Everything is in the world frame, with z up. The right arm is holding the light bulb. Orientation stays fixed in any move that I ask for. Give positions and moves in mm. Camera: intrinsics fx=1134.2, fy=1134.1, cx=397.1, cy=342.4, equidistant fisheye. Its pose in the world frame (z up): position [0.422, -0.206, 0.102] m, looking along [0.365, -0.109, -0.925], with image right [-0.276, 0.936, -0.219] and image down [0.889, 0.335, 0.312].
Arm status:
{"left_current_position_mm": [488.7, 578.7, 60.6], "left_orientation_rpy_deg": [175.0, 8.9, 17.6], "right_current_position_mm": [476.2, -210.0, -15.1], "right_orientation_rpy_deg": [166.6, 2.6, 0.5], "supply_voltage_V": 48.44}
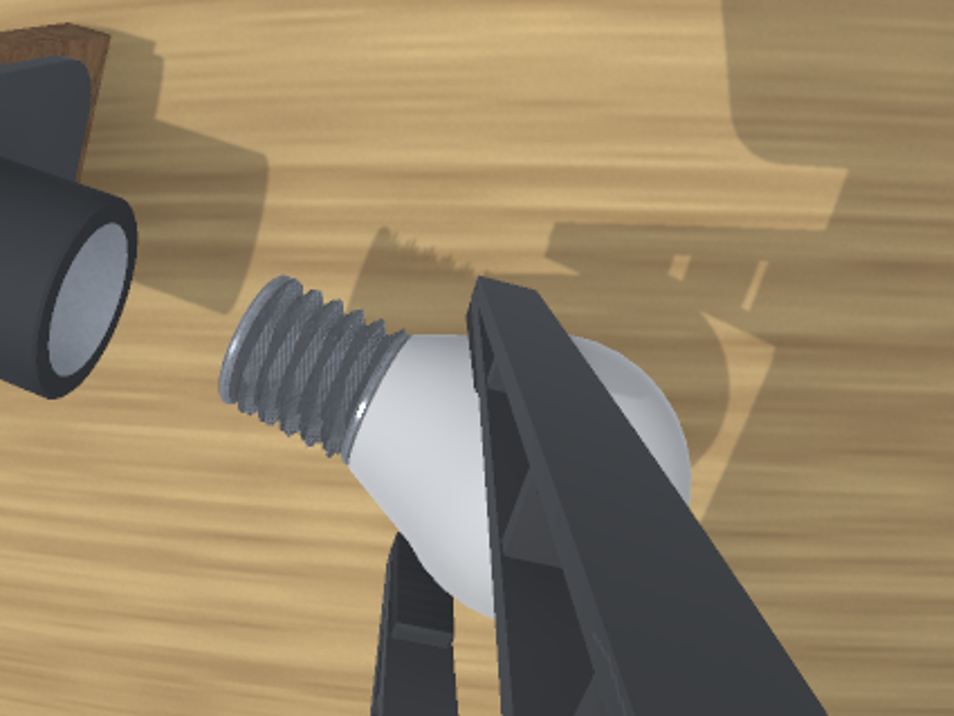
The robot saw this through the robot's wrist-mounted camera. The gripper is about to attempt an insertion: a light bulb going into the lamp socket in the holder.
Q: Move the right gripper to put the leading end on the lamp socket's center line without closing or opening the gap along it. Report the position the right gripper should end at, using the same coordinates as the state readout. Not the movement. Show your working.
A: Now at [476.2, -210.0, -15.1]
Move by [0.0, 0.0, 6.1]
x: 476.2 + 0.0 = 476.2
y: -210.0 + 0.0 = -210.0
z: -15.1 + 6.1 = -9.0
Answer: [476.2, -210.0, -9.0]
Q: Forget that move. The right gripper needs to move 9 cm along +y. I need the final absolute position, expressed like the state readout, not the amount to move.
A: [476.2, -120.0, -15.1]
